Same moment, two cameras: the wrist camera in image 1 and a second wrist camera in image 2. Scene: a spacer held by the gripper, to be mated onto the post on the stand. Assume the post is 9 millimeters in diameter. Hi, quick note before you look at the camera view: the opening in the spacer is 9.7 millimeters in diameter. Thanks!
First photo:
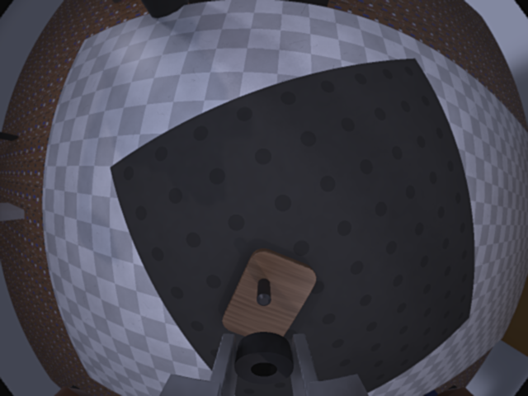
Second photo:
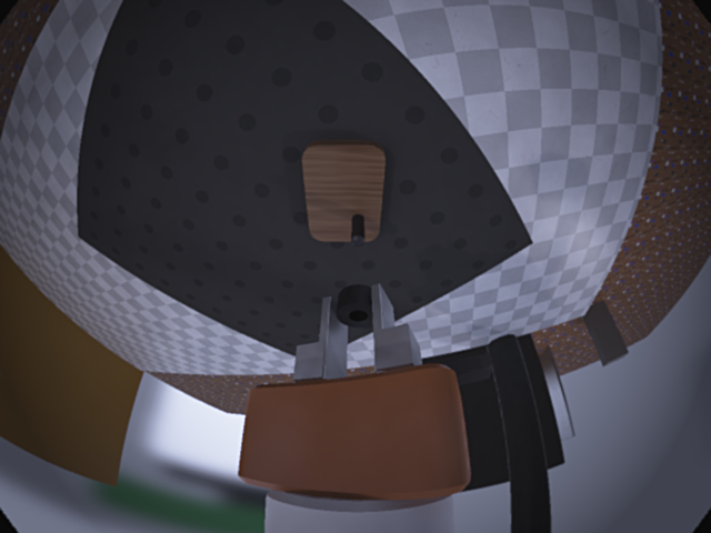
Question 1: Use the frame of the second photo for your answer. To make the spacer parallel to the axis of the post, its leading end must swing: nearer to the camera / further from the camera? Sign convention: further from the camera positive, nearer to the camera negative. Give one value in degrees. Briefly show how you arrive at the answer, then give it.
Leading end at (358, 297)
10 mm back along its center line: (358, 313)
If it were straight, that would be at (358, 313)
The difference has a component of 0.4 px nearer to the camera
At about 1.1 px/mm, that's 0.4 / 1.1 = 0.4 mm
Its rear end leans asin(0.4 / 10) = 2° that way, so its leading end points further from the camera
Final answer: -2
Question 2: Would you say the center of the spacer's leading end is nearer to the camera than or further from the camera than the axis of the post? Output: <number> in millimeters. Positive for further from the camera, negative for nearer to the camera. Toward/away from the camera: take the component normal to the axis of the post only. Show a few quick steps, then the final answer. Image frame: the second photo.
The second photo: leading end at (358, 297), post at (358, 242)
The first photo: leading end at (264, 349), post at (263, 301)
Let g be the gap along the axis, d the offset away from the second photo's camera, and s the offset to the right in the second photo
s ≈ 0.1 mm
In the second photo it looks 28.8 mm out along the axis: 0.66 g + 0.75 d = 28.8
In the first photo it looks 21.5 mm out along the axis: 0.51 g - 0.8 d - 0.32 s = 21.5
Solving: g = 43.0 mm, d = 0.5 mm
Final answer: 0.5
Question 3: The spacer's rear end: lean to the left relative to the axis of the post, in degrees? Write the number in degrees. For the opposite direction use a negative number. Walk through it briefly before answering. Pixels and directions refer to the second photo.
Leading end at (358, 297)
10 mm back along its center line: (358, 313)
If it were straight, that would be at (358, 313)
The difference has a component of 0.2 px to the left
At about 1.98 px/mm, that's 0.2 / 1.98 = 0.1 mm
Its rear end leans asin(0.1 / 10) = 1° that way, so its leading end points to the right
Final answer: 1
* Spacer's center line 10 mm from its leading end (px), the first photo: (264, 366)
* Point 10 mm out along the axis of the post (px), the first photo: (263, 310)
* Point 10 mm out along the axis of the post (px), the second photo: (358, 253)
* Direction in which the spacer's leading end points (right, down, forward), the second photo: [0.02, -0.70, 0.72]
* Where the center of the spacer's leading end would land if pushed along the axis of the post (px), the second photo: (358, 243)
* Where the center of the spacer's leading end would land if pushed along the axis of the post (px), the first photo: (264, 300)
